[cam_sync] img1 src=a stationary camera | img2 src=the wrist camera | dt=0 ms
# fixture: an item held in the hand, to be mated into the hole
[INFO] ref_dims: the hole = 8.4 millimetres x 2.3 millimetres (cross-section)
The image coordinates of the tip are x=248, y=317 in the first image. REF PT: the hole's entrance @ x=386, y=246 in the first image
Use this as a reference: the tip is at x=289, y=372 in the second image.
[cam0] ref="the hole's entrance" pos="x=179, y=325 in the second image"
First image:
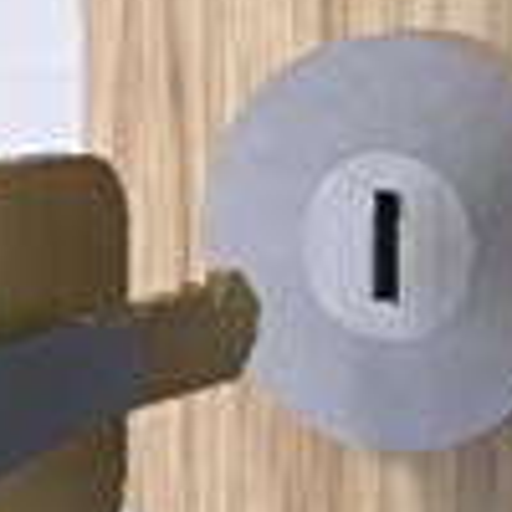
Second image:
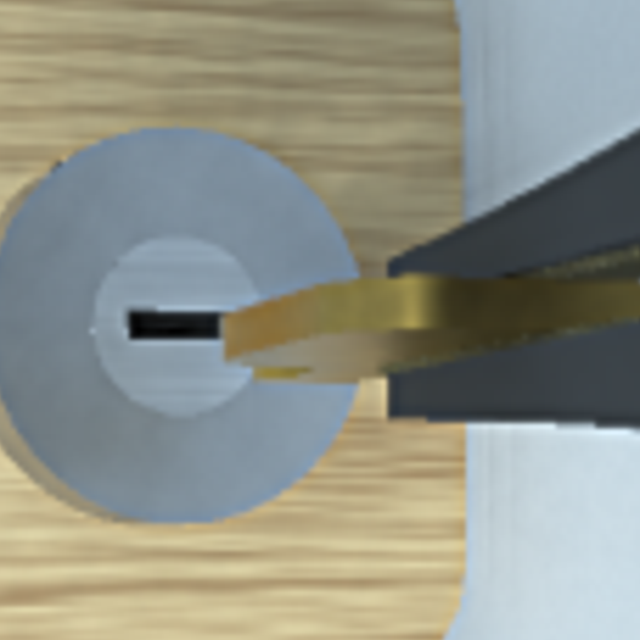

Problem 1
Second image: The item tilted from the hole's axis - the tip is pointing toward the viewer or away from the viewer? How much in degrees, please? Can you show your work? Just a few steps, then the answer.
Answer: If it were straight, the item would be seen about 22° from end-on
It's seen about 20° from end-on
Its rear end leans 22 - 20 = 2° toward the viewer, so its tip points away from the viewer
=> Away, 2°
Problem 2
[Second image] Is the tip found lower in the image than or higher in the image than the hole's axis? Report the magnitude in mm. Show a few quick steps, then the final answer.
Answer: Tip at x=289, y=372, hole at x=179, y=325
Gap along the axis ≈ 13.9 mm
Pushed straight in, it lands at x=223, y=386
Its miss has a component of 69.6 px toward the bottom of the picture
Scale that way ≈ 12.8 px/mm
Offset = 69.6 / 12.8 = 5.4 mm
=> Lower, 5.4 mm
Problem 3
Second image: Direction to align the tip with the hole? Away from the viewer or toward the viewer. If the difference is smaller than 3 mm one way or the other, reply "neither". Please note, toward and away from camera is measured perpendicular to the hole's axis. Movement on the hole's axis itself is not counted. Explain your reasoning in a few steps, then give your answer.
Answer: The second image: tip at x=289, y=372, hole at x=179, y=325
The first image: tip at x=248, y=317, hole at x=386, y=246
Let g be the gap along the axis, d the offset away from the second image's camera, and s the offset downward in the second image
s ≈ 5.4 mm
In the second image it looks 6.7 mm out along the axis: 0.34 g + 0.94 d - 0.04 s = 6.7
In the first image it looks 10.9 mm out along the axis: 0.42 g + 0.1 d + 0.9 s = 10.9
Solving: g = 13.8 mm, d = 2.4 mm
=> neither
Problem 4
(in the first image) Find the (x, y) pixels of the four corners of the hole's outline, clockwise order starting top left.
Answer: x=372, y=189, x=401, y=191, x=399, y=303, x=371, y=301
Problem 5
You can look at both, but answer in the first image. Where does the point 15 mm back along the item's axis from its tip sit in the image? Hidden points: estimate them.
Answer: x=150, y=343
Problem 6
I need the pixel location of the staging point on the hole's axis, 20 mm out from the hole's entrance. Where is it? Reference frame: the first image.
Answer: x=271, y=284
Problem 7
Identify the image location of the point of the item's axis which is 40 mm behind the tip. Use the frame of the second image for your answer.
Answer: x=528, y=319
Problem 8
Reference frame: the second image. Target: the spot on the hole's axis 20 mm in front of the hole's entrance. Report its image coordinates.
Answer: x=274, y=298
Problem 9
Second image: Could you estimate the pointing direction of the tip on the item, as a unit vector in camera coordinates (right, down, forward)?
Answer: [-0.20, 0.02, 0.98]
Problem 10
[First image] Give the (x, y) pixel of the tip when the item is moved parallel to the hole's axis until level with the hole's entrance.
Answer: x=328, y=289
